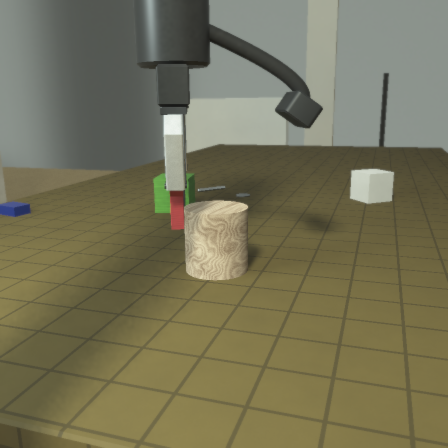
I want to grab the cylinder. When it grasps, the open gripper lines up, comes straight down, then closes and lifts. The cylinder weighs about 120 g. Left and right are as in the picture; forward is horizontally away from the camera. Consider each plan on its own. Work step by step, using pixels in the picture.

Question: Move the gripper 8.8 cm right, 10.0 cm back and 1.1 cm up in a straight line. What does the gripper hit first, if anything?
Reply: Path of the gripper's tip: [179, 215] to [279, 229]
Height above the table: 5.6 cm to 6.8 cm
After 2.4 cm, a finger hits the cylinder at [198, 202].
Answer: The cylinder

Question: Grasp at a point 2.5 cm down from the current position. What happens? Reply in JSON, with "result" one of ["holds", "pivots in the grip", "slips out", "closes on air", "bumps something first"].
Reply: Open fingertips: [180, 229] and [179, 252]
Their height above the table: 3.1 cm
Way in: clear.
The fingers overlap it by 3.3 cm from their tips.
They meet a corner or a slope.
That's too steep for friction to hold.
Answer: {"result": "slips out"}

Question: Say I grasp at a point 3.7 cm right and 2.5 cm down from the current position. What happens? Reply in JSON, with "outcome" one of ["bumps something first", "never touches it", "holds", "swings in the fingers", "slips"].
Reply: Open fingertips: [214, 228] and [219, 252]
Their height above the table: 3.2 cm
Way in: clear.
The fingers overlap it by 3.3 cm from their tips.
Width at the pads: 6.3 cm
Once gripped, the pads press on it head-on.
Weight: about 120 g
Center of mass: [216, 238], 0.0 cm horizontally from the middle of where it's gripped
The pads can hold that.
Answer: {"outcome": "holds"}

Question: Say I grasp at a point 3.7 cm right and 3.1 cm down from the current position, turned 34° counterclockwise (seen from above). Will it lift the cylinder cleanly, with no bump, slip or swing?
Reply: Open fingertips: [193, 236] and [244, 255]
Their height above the table: 2.5 cm
Way in: clear.
The fingers overlap it by 3.9 cm from their tips.
Width at the pads: 6.3 cm
Once gripped, the pads press on it head-on.
Weight: about 120 g
Center of mass: [216, 238], 0.1 cm horizontally from the middle of where it's gripped
The pads can hold that.
Answer: Yes.

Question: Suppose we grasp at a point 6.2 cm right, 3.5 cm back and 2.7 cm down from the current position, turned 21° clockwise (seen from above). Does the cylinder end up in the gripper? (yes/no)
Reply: Open fingertips: [230, 265] and [254, 239]
Their height above the table: 3.0 cm
Way in: clear.
The fingers overlap it by 3.5 cm from their tips.
They only catch its edge, so the first finger pushes it aside.
Answer: no

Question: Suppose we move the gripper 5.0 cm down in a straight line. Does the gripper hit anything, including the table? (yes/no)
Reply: Path of the gripper's tip: [179, 215] to [181, 263]
Height above the table: 5.6 cm to 0.6 cm
Nothing is in the way.
Answer: no
